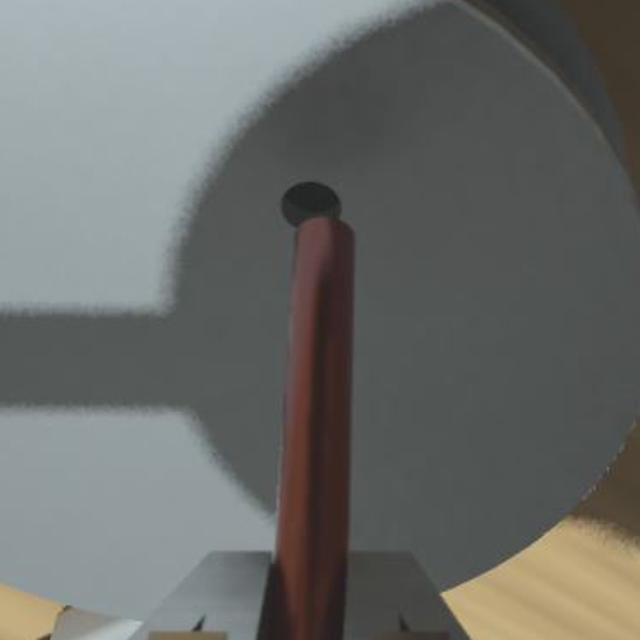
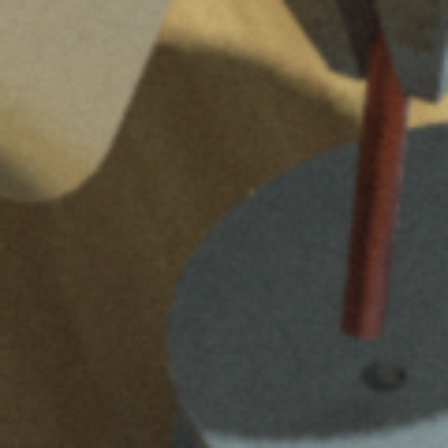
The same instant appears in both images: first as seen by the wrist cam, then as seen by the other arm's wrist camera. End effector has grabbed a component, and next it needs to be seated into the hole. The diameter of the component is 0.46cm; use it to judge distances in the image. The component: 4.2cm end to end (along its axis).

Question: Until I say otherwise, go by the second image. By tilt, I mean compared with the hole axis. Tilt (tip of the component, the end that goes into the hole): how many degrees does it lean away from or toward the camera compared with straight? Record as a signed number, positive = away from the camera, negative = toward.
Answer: -9°
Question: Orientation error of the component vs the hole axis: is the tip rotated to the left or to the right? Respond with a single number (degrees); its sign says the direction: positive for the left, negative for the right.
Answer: +4
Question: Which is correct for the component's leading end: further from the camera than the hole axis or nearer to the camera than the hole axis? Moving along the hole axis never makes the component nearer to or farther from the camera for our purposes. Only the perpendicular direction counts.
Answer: nearer
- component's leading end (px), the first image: (325, 238)
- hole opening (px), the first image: (311, 207)
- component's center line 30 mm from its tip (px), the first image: (309, 609)
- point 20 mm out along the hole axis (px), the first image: (293, 376)
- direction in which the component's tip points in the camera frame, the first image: [0.00, -0.80, 0.61]
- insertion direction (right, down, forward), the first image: [0.01, -0.68, 0.74]
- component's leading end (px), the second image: (362, 328)
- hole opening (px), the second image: (383, 376)
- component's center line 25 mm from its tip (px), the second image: (387, 102)
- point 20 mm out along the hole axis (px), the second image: (388, 217)
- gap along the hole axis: 6.9 mm
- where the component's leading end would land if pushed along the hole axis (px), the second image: (361, 381)
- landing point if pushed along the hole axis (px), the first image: (329, 187)
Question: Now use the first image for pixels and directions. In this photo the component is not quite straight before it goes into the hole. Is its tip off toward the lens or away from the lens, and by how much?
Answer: Toward the lens, 10°
